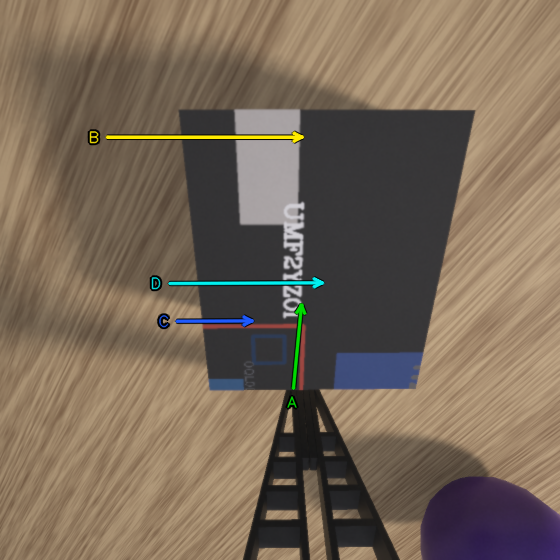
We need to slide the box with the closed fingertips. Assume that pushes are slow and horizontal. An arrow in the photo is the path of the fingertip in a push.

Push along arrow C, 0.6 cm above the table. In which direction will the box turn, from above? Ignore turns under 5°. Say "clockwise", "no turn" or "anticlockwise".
anticlockwise
